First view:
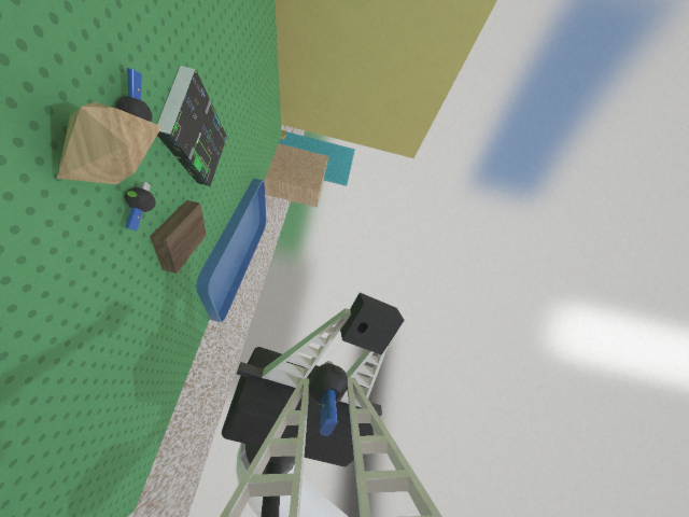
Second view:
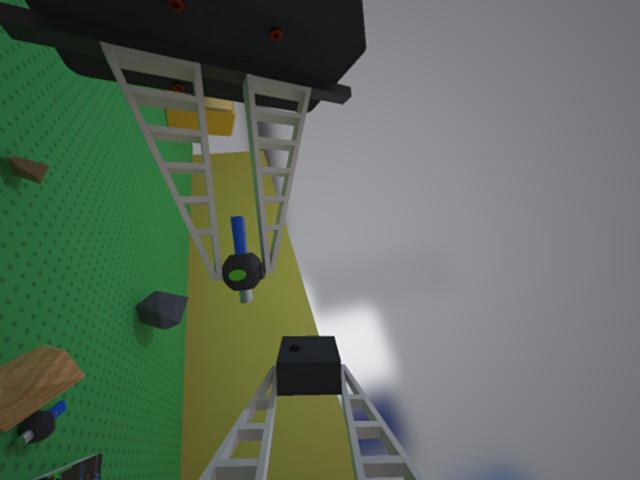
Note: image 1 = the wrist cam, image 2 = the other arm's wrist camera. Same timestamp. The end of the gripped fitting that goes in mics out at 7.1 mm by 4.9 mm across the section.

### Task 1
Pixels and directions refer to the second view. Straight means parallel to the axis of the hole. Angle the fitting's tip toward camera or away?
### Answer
away
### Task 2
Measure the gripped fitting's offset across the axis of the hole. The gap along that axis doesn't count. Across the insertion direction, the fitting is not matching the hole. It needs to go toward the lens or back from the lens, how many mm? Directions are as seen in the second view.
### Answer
Back from the lens, 10.7 mm.
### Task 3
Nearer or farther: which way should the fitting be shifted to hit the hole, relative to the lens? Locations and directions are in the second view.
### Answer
Farther
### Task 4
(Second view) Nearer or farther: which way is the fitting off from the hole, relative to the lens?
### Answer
Nearer
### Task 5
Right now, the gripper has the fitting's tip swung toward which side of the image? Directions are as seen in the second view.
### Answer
Right
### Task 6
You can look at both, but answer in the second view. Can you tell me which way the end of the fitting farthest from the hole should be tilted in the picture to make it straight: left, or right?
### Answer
Right
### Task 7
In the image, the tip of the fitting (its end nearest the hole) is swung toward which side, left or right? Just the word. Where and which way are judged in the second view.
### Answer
right
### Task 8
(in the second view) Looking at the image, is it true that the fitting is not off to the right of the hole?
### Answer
Yes
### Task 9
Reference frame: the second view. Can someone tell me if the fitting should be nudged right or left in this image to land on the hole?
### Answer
It should be nudged right.
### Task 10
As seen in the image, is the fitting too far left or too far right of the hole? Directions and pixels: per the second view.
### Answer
Too far left
